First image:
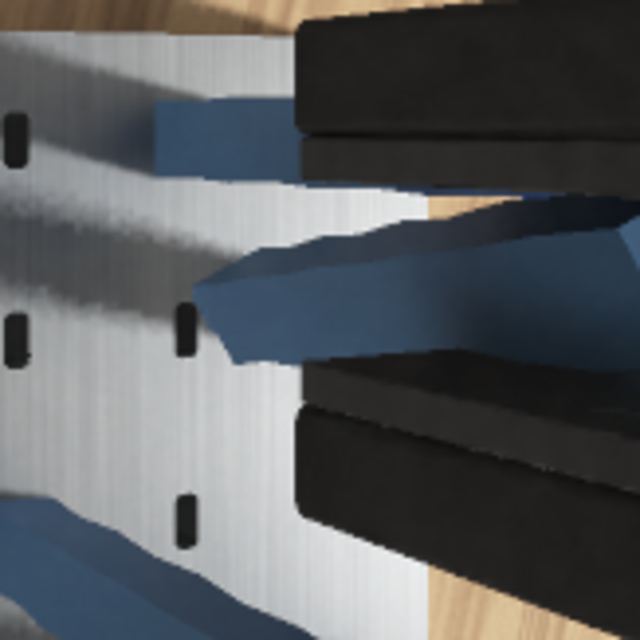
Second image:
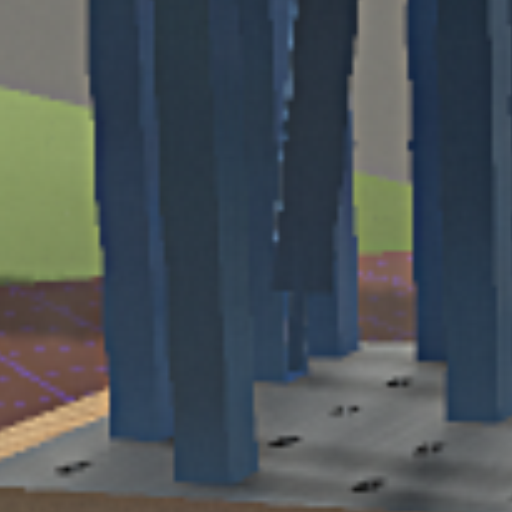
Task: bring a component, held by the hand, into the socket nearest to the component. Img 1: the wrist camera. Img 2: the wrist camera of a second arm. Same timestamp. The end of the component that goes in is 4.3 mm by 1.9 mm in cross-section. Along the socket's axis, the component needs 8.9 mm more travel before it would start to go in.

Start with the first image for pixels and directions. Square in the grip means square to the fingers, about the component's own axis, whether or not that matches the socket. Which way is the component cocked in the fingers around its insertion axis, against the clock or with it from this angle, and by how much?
Against the clock, 27°
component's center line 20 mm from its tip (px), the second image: (309, 174)
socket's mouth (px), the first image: (186, 330)
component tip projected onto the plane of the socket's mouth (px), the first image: (160, 299)
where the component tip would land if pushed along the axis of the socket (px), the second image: (296, 448)
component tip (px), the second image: (293, 363)
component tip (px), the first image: (210, 309)
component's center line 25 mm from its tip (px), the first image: (324, 299)

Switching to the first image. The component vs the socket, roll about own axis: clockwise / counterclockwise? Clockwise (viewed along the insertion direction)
counterclockwise

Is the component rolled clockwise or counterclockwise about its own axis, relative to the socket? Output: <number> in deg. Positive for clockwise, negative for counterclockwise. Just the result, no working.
-26

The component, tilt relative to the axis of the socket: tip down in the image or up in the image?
down

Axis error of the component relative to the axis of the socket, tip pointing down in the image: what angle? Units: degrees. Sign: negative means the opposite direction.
5

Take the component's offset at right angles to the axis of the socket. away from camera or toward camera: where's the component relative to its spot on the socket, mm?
toward camera, 3 mm
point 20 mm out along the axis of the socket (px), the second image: (277, 250)

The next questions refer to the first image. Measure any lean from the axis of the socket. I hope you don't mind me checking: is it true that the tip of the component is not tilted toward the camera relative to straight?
Yes

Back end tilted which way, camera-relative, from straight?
Toward the camera.
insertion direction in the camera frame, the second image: [0.03, 0.98, 0.21]
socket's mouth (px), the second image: (285, 441)

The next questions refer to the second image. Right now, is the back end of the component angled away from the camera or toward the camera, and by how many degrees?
Toward the camera, 12 degrees
